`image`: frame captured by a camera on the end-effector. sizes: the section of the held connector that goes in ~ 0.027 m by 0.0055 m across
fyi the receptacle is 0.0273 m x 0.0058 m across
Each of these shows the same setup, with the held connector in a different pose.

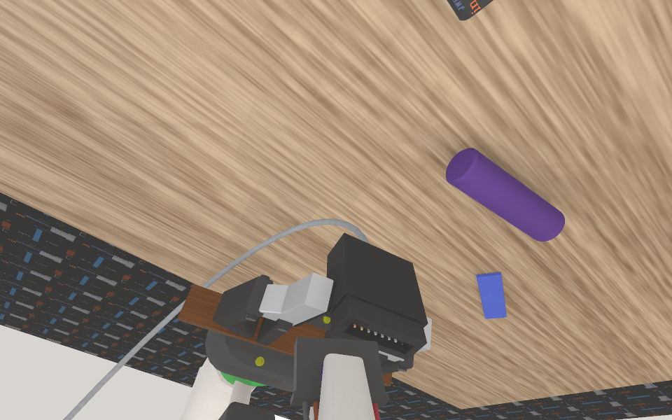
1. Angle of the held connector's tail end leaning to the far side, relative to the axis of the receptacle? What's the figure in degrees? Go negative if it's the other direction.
7
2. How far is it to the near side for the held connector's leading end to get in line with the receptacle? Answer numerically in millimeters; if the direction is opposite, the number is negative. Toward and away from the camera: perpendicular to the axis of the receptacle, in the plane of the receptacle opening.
-11
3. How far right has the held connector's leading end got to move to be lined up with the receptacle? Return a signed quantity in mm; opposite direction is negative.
15
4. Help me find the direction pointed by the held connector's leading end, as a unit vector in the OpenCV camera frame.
[-0.07, -0.66, 0.75]

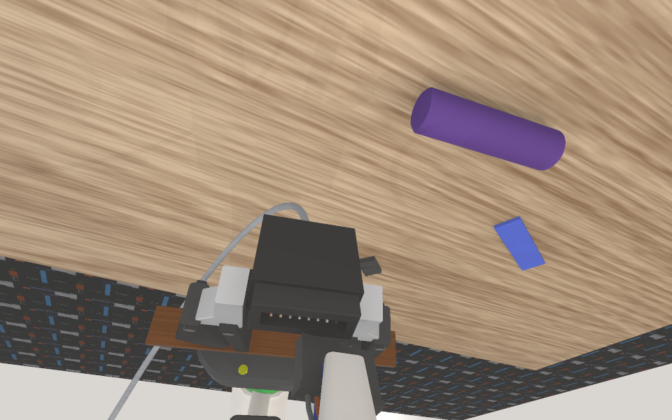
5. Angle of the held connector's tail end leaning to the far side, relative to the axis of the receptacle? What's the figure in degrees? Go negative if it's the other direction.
-2
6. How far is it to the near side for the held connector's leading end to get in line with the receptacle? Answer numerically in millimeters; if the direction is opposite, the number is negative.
13
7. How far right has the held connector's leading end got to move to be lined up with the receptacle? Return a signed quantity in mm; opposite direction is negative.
-10
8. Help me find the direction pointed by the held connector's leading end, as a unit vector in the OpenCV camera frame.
[-0.07, -0.54, 0.84]

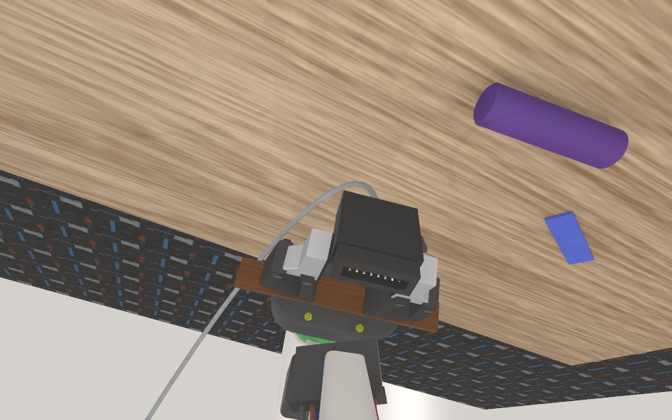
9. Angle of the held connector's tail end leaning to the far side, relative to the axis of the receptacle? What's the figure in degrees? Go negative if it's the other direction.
-5
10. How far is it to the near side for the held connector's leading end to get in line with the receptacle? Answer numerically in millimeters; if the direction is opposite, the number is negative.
-1
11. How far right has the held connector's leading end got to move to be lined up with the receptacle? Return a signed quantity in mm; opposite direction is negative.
12
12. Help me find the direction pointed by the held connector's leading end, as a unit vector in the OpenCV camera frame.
[0.00, -0.57, 0.82]
